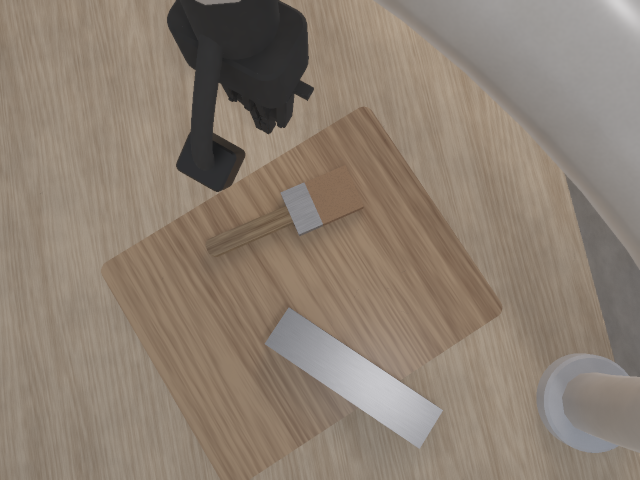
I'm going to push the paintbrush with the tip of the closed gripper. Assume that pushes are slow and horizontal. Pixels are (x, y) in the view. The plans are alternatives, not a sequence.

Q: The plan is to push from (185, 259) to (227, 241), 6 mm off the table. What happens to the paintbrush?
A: It slides along with almost no turn.

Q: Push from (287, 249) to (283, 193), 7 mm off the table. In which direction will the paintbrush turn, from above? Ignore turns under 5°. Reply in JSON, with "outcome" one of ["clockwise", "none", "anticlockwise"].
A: {"outcome": "clockwise"}

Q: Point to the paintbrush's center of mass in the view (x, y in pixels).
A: (295, 212)

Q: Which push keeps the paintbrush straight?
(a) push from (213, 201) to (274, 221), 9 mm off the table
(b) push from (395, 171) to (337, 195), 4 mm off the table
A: (b)

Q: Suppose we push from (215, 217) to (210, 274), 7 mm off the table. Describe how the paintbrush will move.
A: It slides, and turns counterclockwise by about 15° (seen from above).

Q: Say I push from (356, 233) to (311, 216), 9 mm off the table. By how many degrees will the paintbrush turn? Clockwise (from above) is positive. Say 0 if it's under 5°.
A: -10

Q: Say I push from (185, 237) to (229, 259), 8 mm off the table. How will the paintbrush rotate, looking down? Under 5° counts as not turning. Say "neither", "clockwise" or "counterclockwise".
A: counterclockwise

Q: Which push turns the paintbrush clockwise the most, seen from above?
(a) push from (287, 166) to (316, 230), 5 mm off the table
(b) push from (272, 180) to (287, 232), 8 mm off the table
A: (a)

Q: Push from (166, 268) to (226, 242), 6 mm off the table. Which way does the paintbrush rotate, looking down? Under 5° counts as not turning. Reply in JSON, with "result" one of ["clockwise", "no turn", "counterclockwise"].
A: {"result": "no turn"}

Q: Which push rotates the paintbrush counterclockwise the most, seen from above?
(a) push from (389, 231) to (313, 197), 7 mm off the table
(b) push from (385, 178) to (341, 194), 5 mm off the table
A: (a)

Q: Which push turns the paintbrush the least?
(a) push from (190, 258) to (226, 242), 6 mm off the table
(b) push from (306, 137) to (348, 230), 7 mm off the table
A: (a)
